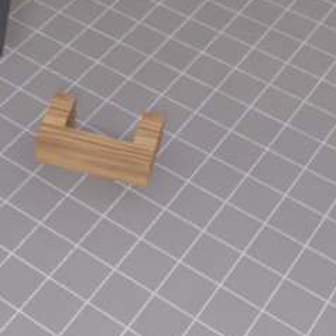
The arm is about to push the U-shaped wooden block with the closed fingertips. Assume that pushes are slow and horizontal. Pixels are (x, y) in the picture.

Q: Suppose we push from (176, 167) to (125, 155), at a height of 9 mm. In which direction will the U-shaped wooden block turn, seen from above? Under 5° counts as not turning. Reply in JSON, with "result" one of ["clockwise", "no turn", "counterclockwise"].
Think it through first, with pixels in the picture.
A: In the picture, it goes mostly left.
The center of mass is at (98, 144). Projected to the push's height, it's at (98, 149).
The push's line passes through the center of mass.
Pushing left, through the center of mass, slides it with almost no turn.
Answer: {"result": "no turn"}
